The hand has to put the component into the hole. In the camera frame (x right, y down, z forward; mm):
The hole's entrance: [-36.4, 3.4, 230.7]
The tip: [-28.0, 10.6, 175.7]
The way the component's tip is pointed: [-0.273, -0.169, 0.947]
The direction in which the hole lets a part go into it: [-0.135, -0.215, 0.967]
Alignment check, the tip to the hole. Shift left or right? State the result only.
Left
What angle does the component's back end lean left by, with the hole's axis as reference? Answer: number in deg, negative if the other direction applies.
-8
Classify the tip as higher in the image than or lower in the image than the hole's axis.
Higher
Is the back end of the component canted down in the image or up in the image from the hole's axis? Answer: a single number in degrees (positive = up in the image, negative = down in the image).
2
